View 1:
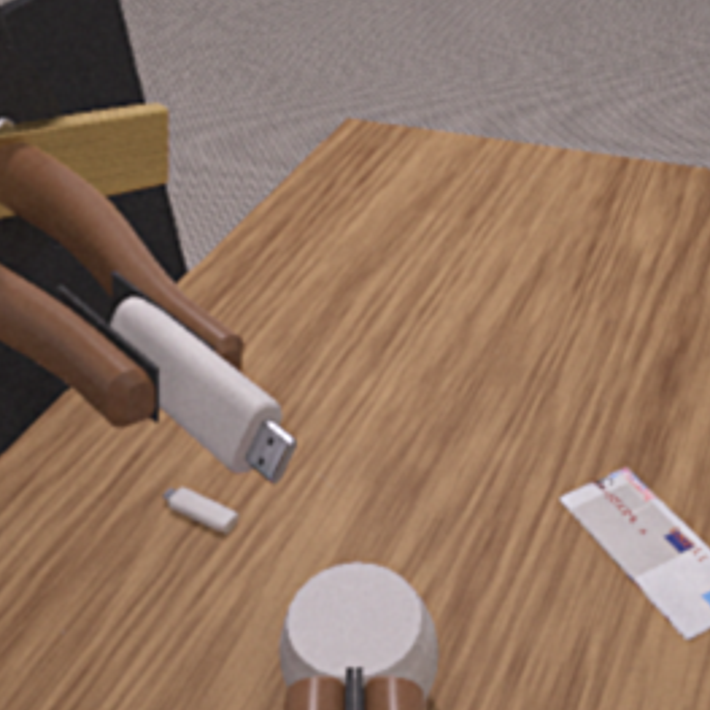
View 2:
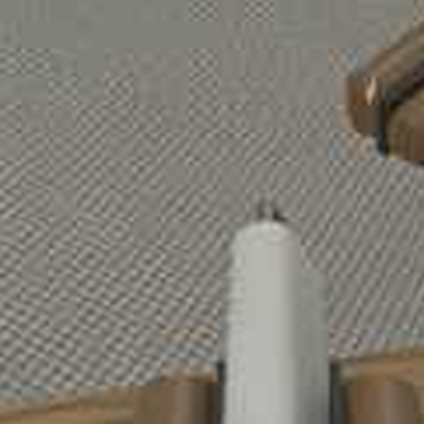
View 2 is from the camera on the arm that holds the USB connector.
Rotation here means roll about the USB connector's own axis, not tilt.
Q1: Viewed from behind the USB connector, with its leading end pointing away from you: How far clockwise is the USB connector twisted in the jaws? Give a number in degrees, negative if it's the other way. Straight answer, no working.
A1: -26
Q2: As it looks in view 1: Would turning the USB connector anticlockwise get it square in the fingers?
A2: Yes
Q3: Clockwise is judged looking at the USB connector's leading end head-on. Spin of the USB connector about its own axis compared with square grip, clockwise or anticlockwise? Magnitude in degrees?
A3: Clockwise, 26°
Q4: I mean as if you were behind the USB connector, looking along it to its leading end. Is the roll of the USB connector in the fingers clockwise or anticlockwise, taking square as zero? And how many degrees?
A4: Anticlockwise, 26°
